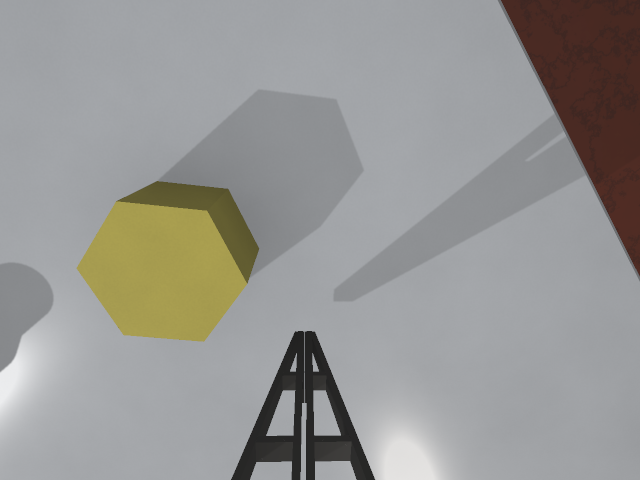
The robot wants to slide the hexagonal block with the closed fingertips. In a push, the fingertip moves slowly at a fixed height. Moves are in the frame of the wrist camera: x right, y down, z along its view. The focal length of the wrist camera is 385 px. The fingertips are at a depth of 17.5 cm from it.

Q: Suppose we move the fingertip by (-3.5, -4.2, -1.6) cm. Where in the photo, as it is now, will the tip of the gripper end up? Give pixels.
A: (219, 245)

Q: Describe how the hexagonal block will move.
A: It slides, and turns counterclockwise by about 25° (seen from above).
